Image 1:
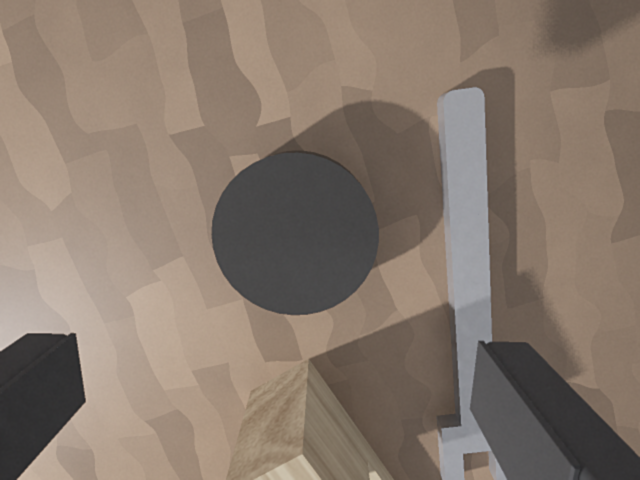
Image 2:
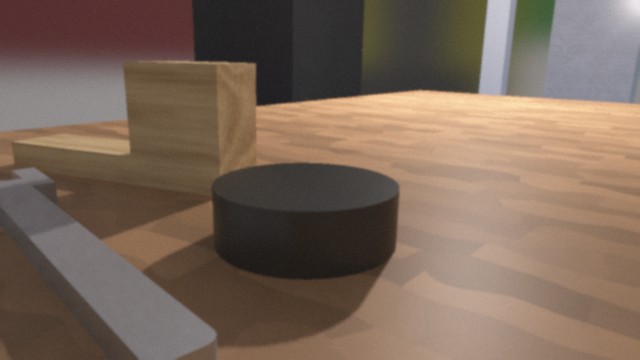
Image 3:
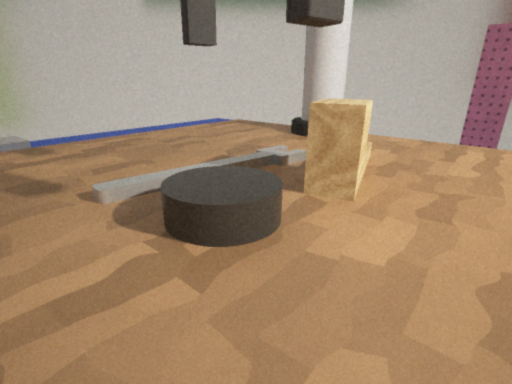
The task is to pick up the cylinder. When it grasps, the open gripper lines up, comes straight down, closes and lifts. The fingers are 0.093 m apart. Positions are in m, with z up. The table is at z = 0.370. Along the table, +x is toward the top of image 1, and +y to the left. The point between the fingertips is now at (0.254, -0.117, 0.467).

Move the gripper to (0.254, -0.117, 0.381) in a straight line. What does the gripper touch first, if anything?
Nothing
